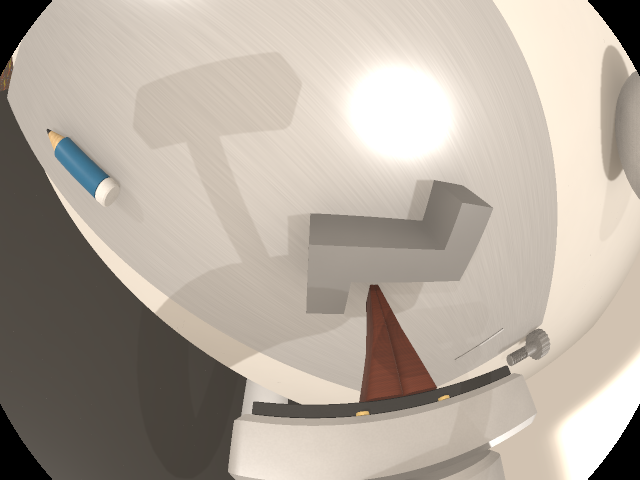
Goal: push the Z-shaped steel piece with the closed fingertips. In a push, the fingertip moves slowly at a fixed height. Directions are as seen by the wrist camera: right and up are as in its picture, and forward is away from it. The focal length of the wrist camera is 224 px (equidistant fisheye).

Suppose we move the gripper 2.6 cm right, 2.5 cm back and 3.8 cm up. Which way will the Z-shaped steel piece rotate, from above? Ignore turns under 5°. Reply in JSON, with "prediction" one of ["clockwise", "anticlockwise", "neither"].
{"prediction": "anticlockwise"}

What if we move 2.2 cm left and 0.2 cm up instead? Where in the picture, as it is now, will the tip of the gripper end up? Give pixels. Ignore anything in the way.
(335, 290)

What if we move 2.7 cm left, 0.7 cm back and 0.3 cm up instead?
(327, 291)
